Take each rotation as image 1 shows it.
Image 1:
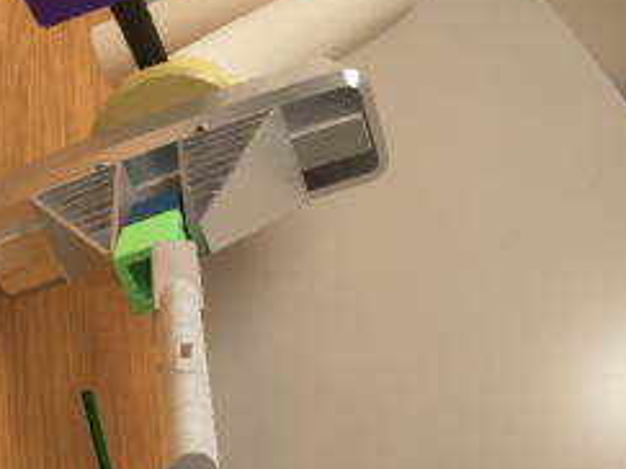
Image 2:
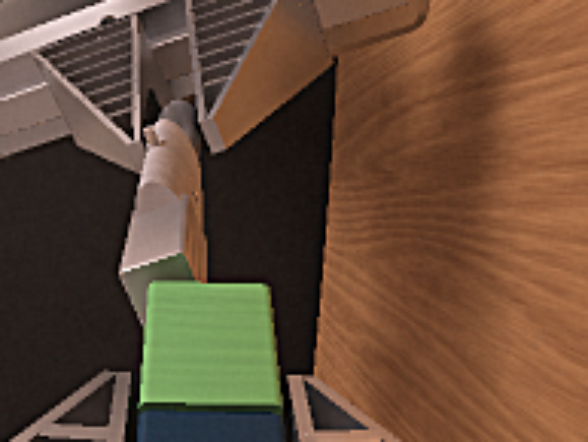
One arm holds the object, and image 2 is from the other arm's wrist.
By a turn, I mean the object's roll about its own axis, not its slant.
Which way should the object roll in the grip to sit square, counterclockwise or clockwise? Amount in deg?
counterclockwise, 1 deg
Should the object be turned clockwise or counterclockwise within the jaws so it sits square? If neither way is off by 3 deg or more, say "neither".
neither
